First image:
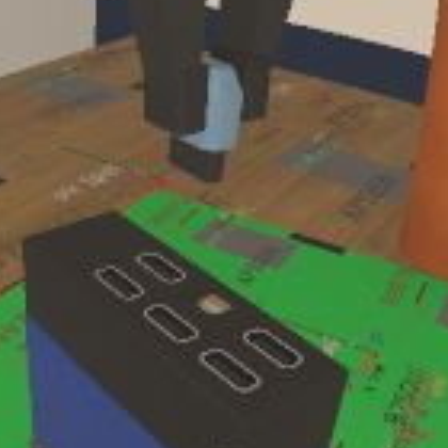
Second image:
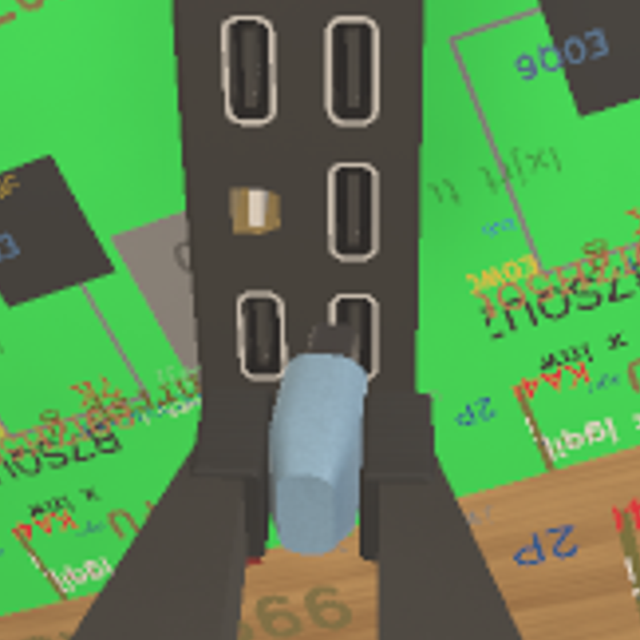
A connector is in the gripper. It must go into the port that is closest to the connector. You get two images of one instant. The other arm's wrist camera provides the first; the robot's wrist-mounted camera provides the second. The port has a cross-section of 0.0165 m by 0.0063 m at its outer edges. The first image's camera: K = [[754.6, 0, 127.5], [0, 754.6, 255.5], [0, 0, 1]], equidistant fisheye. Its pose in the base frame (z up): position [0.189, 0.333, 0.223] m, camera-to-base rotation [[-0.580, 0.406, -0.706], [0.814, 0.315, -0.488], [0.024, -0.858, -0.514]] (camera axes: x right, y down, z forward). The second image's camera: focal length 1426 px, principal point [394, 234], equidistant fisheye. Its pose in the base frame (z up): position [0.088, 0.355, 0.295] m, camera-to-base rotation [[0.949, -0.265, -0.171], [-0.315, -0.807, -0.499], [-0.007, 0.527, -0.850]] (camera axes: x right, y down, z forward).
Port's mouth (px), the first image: [170, 322]
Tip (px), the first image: [194, 170]
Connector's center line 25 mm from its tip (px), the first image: [207, 70]
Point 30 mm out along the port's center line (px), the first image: [176, 227]
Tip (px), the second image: [334, 372]
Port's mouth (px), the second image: [353, 212]
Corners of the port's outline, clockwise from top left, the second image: [332, 166], [373, 166], [373, 256], [334, 256]
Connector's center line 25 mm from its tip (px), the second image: [308, 503]
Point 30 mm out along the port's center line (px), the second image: [346, 322]
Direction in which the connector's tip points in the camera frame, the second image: [0.09, -0.53, 0.85]
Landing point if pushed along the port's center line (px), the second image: [347, 189]
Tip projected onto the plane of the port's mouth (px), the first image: [182, 329]

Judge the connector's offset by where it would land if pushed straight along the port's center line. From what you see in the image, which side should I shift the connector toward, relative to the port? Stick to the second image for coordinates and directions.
The right

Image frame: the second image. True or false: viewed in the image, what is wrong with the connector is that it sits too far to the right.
False

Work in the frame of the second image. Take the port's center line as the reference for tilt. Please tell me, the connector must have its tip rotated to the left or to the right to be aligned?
To the left.

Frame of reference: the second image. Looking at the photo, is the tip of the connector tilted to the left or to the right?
To the right.

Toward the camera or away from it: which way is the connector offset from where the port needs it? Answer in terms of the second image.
Toward

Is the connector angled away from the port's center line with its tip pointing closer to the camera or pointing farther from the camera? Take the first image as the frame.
Closer

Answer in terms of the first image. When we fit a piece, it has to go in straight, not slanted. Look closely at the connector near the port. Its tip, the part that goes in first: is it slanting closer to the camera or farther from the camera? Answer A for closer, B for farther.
A
